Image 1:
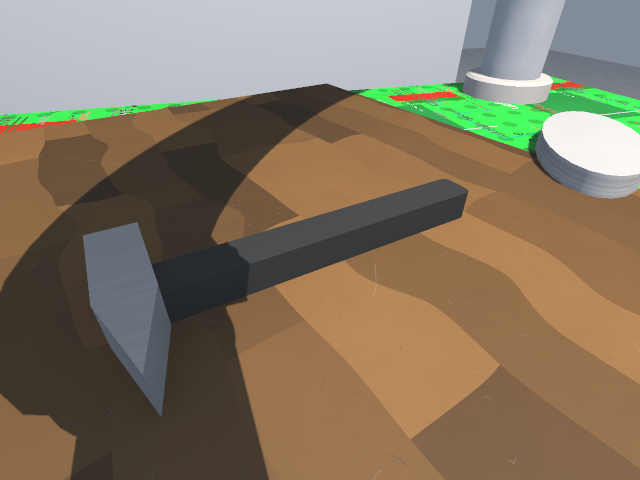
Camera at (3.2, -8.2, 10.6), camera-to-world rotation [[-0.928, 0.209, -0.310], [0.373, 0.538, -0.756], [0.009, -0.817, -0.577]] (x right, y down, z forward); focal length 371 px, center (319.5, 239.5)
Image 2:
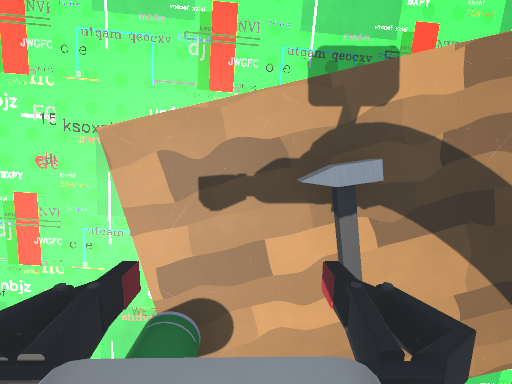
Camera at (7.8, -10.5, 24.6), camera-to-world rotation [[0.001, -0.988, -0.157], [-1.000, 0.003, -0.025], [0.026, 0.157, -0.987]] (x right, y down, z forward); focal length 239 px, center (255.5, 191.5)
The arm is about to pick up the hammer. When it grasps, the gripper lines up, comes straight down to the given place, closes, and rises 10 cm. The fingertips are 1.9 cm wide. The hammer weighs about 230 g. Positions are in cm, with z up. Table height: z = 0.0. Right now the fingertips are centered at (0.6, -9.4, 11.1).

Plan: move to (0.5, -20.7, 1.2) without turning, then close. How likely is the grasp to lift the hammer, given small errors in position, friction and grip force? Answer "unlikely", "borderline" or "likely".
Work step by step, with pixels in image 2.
Open fingertips: (296, 225) and (401, 226)
Their height above the table: 1.2 cm
Way in: clear.
The fingers overlap it by 0.4 cm from their tips.
Width at the pads: 2.1 cm
Once gripped, the pads press on it head-on.
Weight: about 230 g
Center of mass: (345, 183), 4.3 cm horizontally from the middle of where it's gripped
The pads can hold that.
Answer: likely
